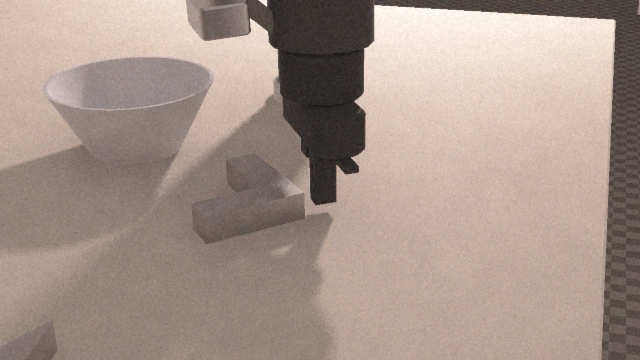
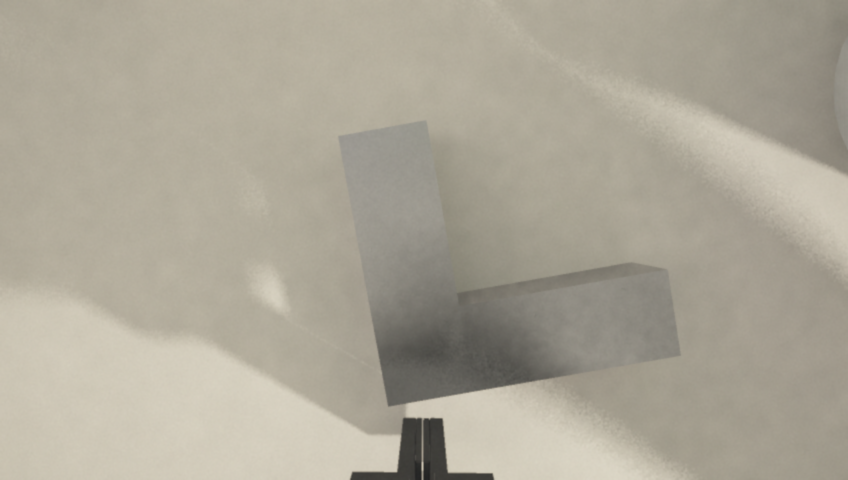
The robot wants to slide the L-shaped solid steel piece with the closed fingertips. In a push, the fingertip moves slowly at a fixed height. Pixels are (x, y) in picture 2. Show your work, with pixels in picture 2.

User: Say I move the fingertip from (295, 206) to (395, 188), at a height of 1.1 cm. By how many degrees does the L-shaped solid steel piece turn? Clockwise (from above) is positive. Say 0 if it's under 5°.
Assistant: Center of mass: (473, 288)
Looking along the push, its line passes 3.7 cm left of the center of mass.
Pushing on the left turns it clockwise.
Answer: 16
